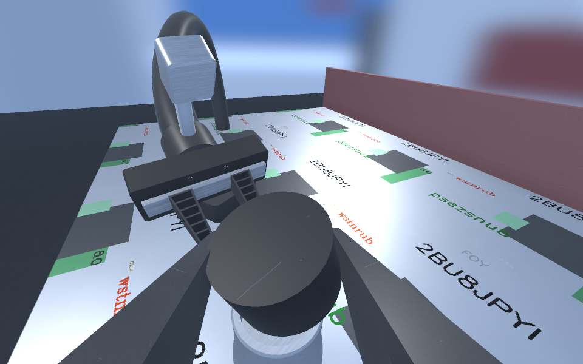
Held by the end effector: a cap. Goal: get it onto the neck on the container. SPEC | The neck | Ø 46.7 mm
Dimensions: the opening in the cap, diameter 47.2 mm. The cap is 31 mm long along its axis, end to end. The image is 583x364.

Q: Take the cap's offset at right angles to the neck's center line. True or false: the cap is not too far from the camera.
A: False
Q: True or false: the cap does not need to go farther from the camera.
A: True
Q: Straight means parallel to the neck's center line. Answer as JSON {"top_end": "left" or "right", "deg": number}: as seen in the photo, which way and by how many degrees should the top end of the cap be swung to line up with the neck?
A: {"top_end": "right", "deg": 16}
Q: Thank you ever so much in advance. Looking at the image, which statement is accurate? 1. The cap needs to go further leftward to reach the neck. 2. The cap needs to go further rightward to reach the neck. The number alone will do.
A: 1
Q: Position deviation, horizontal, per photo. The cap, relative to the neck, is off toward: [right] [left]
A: Right
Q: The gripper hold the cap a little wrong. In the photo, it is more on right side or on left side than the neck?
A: Right side
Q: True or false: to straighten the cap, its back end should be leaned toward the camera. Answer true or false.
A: false
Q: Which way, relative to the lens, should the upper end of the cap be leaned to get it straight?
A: Away from the lens
